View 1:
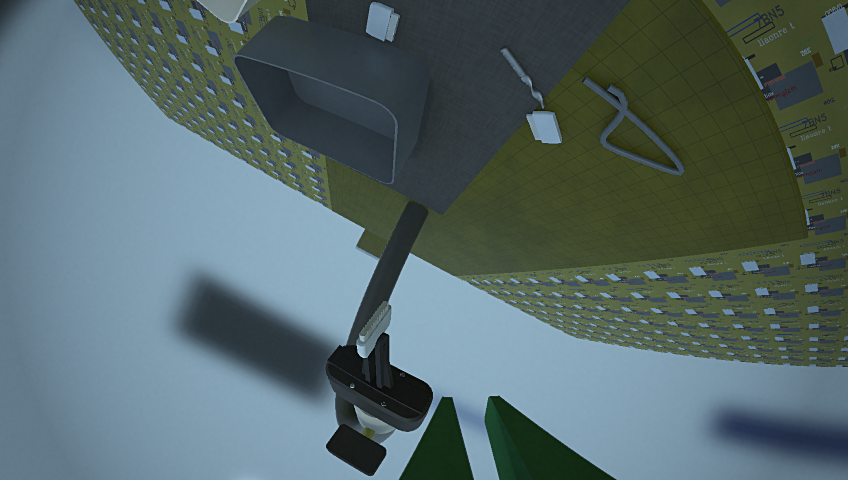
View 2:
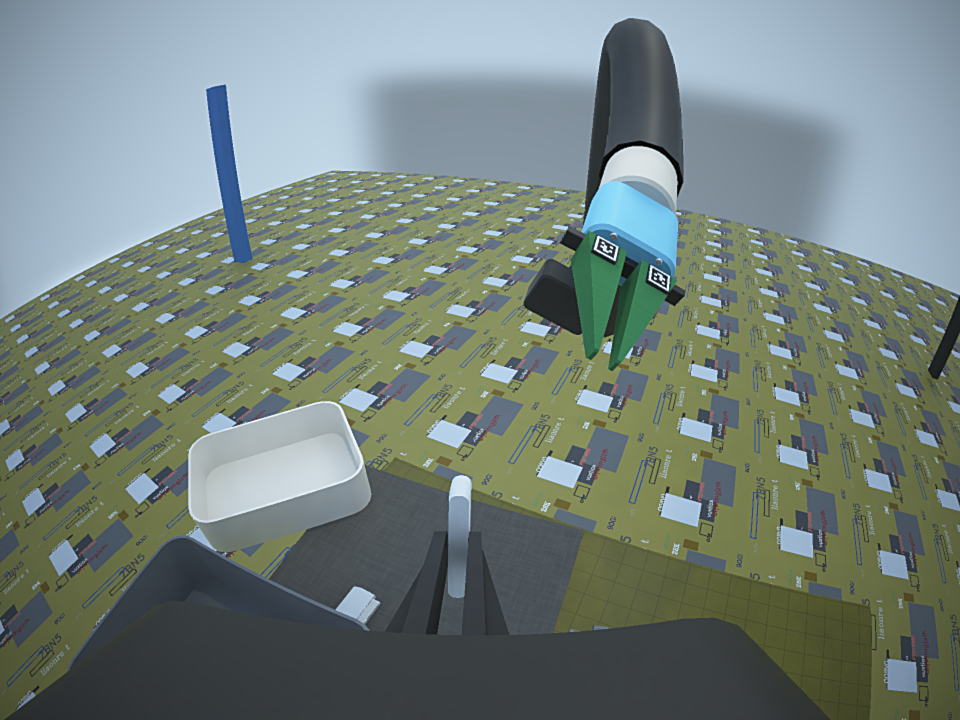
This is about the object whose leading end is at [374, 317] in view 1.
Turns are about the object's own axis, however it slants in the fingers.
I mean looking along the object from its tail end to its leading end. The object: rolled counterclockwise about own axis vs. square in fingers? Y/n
No

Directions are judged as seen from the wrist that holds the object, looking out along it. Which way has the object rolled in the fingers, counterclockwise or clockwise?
Clockwise
